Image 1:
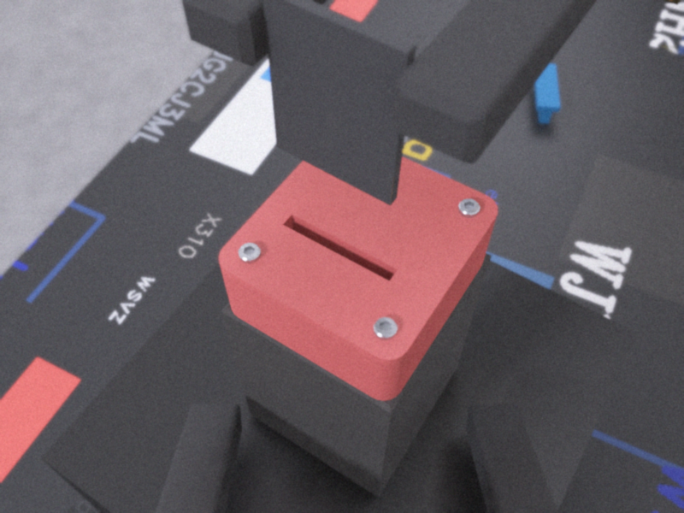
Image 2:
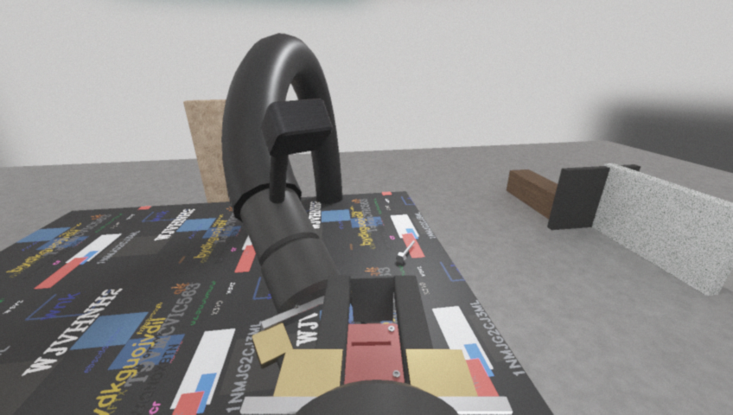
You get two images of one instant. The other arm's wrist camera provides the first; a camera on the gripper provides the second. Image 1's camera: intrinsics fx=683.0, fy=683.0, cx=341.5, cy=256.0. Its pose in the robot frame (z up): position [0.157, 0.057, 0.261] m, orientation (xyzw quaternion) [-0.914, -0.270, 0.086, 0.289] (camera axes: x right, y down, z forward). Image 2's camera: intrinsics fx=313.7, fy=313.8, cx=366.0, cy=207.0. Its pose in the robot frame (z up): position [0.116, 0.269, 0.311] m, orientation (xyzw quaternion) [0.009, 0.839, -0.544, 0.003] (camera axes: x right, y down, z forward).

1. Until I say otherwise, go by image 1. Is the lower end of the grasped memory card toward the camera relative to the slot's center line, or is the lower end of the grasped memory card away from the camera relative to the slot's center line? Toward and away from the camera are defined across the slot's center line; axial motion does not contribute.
away
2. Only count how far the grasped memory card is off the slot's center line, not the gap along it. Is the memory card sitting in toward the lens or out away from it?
out
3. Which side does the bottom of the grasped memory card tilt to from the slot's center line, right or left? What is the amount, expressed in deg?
left, 1°
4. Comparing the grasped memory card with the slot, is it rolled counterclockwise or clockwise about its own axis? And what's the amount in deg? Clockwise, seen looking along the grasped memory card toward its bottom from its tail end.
clockwise, 1°
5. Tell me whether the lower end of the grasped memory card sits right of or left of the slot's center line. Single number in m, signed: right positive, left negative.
-0.0006
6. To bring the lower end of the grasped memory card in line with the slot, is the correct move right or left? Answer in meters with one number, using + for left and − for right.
-0.0006
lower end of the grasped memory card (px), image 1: (335, 172)
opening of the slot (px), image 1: (338, 246)
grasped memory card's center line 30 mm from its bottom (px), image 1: (336, 28)
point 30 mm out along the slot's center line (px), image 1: (338, 137)
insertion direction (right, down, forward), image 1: [0.00, 0.57, 0.82]
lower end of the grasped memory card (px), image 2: (373, 320)
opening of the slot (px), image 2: (371, 343)
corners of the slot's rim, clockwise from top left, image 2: (351, 342), (390, 341), (391, 345), (351, 346)
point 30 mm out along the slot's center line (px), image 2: (370, 306)
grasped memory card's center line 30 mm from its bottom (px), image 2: (371, 279)
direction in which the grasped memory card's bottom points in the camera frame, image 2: [0.03, 0.91, 0.41]
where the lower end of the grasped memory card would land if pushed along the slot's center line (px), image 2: (373, 344)
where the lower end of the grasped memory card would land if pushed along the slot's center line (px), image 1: (336, 240)
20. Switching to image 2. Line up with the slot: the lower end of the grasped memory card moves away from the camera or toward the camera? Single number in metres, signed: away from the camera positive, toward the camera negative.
0.0010
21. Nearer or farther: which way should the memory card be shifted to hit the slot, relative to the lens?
Farther
